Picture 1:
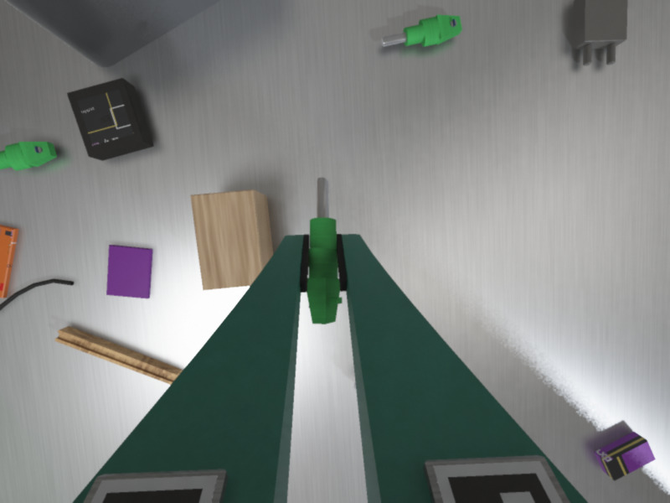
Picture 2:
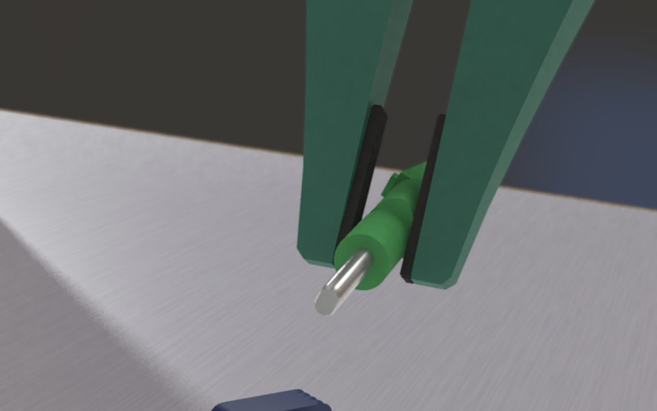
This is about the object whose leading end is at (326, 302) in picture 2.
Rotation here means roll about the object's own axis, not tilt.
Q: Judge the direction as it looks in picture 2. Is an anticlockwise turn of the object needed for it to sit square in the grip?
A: yes
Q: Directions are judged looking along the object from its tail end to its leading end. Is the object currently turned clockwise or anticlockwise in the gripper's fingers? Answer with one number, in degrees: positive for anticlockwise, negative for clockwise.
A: 25
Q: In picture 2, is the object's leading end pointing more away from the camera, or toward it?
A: toward
